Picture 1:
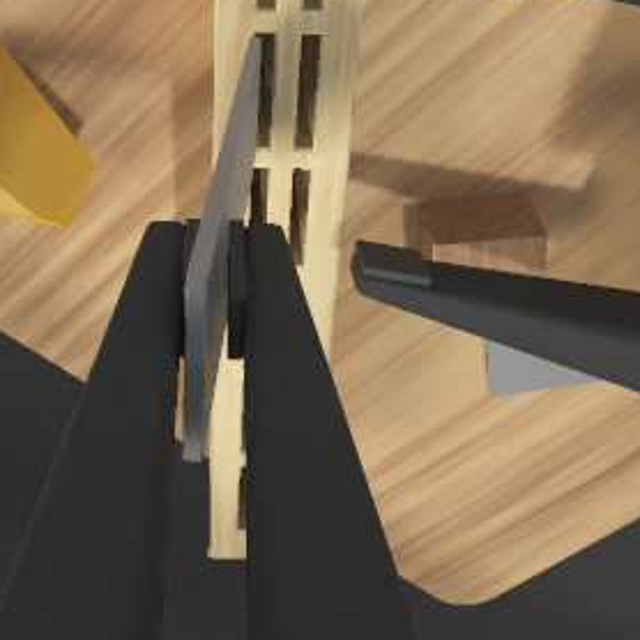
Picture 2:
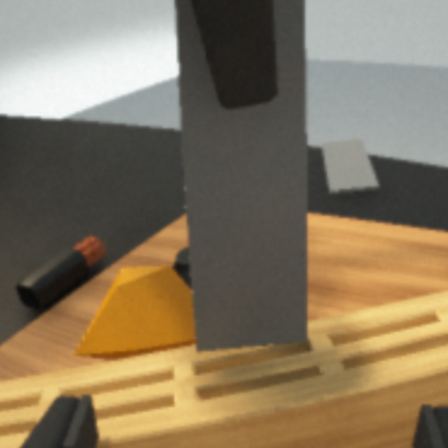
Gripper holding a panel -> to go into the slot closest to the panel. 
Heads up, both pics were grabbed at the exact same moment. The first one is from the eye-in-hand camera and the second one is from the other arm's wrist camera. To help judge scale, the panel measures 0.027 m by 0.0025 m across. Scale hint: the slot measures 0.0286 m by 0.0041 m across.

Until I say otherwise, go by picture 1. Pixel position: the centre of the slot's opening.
[263, 94]
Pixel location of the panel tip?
[253, 96]
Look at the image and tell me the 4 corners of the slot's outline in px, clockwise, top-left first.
[255, 34], [275, 35], [270, 149], [251, 149]
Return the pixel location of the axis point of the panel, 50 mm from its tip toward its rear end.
[227, 219]
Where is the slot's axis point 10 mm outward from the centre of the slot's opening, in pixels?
[265, 118]
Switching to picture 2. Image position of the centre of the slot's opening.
[252, 357]
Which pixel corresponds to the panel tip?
[251, 345]
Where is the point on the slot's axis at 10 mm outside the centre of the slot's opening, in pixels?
[246, 323]
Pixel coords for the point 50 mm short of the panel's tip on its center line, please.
[244, 138]
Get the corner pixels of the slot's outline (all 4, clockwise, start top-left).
[193, 363], [307, 340], [311, 349], [195, 374]
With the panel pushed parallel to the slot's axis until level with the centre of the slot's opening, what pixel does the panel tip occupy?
[253, 351]
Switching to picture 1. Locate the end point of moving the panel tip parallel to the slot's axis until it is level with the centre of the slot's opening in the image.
[253, 91]
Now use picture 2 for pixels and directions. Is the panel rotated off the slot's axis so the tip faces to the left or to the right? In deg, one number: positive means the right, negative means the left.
-7
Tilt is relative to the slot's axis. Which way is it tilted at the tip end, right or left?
left
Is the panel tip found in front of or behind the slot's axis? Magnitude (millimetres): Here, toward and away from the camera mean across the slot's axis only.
Behind, 2.3 mm
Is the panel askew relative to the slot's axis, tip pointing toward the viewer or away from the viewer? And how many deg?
Toward, 7°
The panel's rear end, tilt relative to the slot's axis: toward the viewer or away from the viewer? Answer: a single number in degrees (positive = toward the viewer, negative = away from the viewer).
-7
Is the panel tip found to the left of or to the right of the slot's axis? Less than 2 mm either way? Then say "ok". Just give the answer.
ok
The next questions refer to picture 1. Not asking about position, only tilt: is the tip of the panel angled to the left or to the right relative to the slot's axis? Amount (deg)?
Right, 6°
